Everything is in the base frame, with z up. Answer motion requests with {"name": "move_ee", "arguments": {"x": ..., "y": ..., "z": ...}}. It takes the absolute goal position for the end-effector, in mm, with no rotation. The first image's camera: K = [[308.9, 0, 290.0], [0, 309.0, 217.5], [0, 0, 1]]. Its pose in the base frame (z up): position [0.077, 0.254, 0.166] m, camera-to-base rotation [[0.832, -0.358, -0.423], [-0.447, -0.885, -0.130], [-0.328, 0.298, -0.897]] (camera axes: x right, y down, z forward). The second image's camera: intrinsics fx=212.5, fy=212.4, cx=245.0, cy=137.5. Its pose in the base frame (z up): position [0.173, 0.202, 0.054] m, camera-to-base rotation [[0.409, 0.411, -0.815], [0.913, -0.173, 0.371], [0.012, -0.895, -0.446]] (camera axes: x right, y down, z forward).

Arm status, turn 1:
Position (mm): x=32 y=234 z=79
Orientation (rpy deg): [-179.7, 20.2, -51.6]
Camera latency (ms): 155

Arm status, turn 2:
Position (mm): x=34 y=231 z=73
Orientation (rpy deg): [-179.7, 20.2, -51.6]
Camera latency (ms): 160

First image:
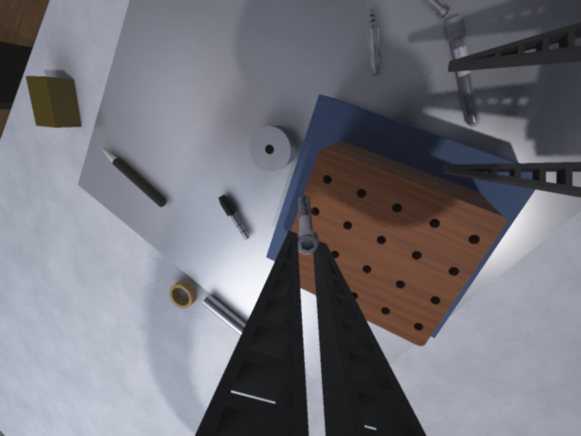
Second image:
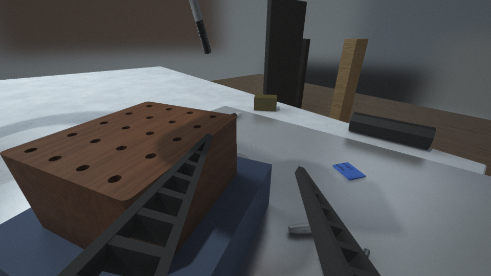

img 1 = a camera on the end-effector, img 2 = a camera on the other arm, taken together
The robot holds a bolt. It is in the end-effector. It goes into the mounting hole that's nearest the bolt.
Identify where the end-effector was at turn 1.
x=32 y=234 z=79
